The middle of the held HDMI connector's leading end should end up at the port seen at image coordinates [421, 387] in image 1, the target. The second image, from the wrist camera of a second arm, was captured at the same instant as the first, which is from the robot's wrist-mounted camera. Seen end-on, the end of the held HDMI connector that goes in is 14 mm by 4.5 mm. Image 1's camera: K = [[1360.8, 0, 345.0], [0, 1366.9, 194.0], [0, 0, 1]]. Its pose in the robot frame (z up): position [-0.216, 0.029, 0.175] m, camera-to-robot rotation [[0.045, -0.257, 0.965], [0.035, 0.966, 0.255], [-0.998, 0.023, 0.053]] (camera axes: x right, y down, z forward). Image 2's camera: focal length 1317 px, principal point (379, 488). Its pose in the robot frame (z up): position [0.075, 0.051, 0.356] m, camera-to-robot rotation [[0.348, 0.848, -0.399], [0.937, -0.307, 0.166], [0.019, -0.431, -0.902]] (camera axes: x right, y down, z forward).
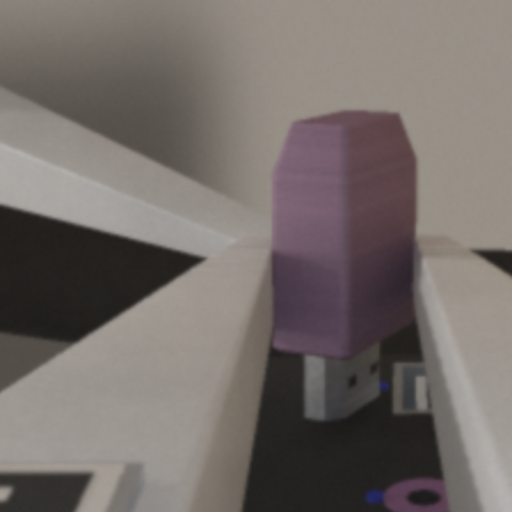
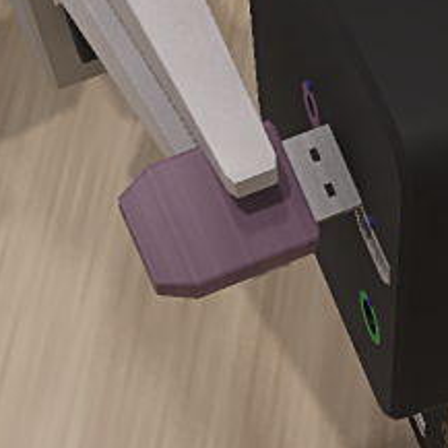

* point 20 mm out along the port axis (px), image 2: (257, 275)
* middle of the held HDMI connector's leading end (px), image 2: (344, 167)

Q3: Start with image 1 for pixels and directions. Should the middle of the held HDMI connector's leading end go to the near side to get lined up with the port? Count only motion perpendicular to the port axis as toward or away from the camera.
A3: no

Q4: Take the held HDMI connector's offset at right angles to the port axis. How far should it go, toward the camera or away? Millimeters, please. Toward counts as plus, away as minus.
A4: -8.7 mm
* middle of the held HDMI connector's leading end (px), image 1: (347, 405)

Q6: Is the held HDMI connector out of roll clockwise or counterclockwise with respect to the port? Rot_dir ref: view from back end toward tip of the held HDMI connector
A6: clockwise

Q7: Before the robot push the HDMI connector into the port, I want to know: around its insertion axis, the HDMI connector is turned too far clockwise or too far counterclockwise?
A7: Too far clockwise

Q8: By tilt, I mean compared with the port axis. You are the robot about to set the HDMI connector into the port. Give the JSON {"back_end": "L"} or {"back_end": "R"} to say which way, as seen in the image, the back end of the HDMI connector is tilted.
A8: {"back_end": "R"}

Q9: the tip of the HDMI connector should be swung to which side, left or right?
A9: right
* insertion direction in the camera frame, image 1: [0.04, 0.97, 0.26]
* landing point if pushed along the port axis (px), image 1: (347, 416)
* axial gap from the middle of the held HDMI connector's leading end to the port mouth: 1.5 mm
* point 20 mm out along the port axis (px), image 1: (418, 241)
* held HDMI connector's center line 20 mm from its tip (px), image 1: (347, 248)
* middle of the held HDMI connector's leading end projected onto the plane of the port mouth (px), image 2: (353, 164)

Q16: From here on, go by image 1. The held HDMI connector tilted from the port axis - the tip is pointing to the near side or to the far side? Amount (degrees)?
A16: near side, 5.0°

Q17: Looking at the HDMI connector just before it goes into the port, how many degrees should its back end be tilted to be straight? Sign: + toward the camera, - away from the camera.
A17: +5.0°
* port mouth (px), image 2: (371, 241)
